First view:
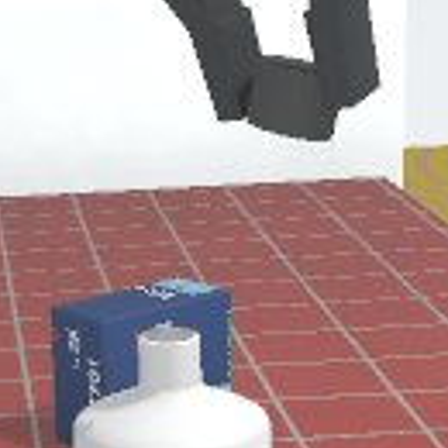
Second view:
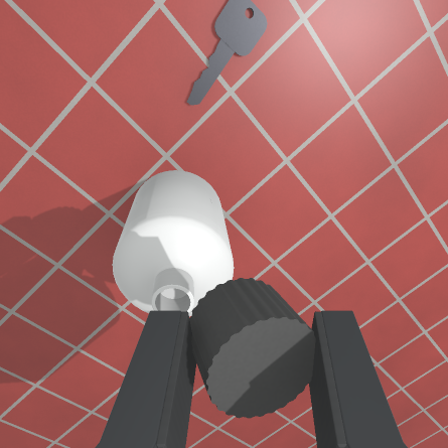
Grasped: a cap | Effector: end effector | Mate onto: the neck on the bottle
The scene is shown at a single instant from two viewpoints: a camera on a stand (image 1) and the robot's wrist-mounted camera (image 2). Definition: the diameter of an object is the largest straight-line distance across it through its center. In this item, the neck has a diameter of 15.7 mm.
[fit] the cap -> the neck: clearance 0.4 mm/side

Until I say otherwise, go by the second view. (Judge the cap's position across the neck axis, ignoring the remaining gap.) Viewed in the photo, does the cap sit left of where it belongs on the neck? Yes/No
No
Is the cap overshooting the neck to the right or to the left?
right
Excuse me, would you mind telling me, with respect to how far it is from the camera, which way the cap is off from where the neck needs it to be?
Too near the camera
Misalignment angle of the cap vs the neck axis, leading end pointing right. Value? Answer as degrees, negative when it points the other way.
-11.8
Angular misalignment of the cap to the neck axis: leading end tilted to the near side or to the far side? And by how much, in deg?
6.3° to the far side
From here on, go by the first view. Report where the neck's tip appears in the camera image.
(169, 335)
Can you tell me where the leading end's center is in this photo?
(288, 129)
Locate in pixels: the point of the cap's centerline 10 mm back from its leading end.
(297, 90)
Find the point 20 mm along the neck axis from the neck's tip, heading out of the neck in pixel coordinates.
(167, 258)
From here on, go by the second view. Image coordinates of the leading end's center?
(237, 323)
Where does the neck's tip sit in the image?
(172, 302)
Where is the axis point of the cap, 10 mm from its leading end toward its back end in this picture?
(253, 350)
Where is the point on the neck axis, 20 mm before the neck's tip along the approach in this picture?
(170, 339)
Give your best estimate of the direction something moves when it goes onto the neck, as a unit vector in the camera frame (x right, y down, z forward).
[-0.15, -0.51, 0.85]
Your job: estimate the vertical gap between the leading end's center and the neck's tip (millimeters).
49.6
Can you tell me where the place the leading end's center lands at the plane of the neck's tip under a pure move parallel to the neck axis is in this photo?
(220, 230)
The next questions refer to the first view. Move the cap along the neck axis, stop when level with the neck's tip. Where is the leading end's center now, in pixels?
(289, 319)
